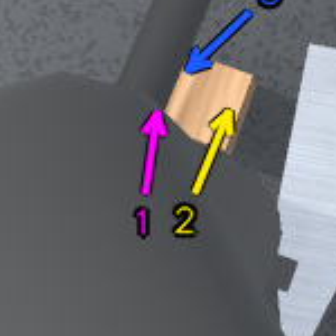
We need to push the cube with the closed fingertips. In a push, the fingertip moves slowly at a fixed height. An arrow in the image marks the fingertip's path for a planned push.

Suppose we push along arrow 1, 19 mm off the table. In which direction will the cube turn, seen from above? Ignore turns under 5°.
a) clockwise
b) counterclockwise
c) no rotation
a
